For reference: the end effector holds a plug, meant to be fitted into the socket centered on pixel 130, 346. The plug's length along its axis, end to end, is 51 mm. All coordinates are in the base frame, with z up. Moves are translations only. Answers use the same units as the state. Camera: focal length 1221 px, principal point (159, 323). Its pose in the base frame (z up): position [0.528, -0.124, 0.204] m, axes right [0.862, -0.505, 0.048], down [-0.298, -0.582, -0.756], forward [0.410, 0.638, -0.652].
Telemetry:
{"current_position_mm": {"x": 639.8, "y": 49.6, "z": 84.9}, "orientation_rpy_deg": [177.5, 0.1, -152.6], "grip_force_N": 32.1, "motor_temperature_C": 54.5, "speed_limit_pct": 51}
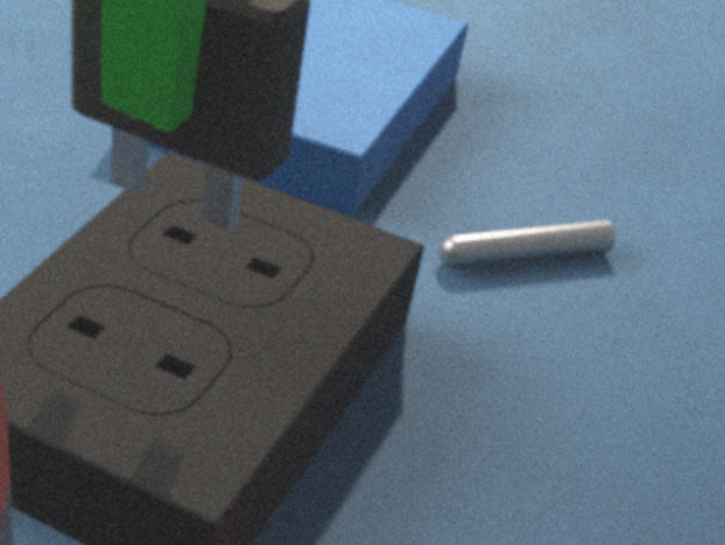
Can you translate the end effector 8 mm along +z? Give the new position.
{"x": 639.8, "y": 49.6, "z": 92.9}
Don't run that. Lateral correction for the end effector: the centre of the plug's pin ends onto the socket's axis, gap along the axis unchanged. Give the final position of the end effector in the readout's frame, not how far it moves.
{"x": 625.8, "y": 40.9, "z": 84.9}
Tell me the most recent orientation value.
[177.5, 0.1, -152.6]
